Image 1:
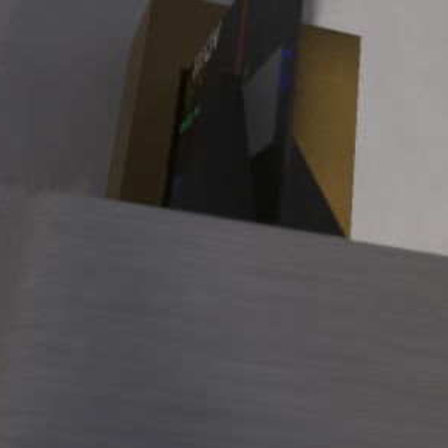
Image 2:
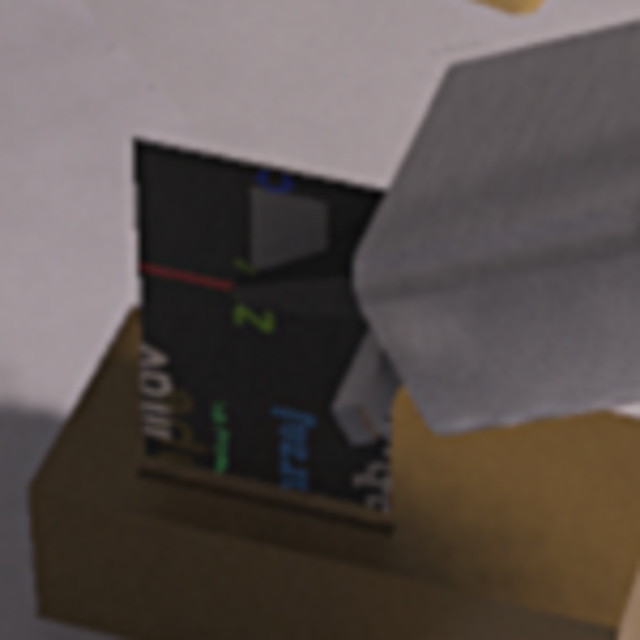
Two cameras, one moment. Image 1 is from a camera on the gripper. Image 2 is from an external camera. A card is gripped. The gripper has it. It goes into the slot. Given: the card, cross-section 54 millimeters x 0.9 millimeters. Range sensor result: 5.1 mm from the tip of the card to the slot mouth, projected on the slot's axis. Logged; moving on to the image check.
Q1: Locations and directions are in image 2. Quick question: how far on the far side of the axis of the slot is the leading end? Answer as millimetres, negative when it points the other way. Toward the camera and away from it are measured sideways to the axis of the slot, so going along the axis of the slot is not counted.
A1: -0.2
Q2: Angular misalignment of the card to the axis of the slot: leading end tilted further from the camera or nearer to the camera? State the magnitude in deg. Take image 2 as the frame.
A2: 0°
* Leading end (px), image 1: [176, 169]
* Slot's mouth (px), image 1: [173, 171]
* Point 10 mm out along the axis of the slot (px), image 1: [181, 162]
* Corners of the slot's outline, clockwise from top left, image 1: [182, 67], [193, 70], [163, 286], [150, 285]
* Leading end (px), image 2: [266, 482]
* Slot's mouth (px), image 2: [265, 499]
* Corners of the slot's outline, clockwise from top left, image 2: [143, 465], [394, 524], [390, 534], [137, 475]
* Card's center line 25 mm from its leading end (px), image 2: [265, 395]
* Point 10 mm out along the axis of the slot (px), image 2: [264, 465]
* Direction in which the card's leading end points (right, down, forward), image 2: [-0.01, 0.81, 0.59]
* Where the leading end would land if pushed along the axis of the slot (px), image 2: [267, 500]
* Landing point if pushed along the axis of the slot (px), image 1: [172, 173]
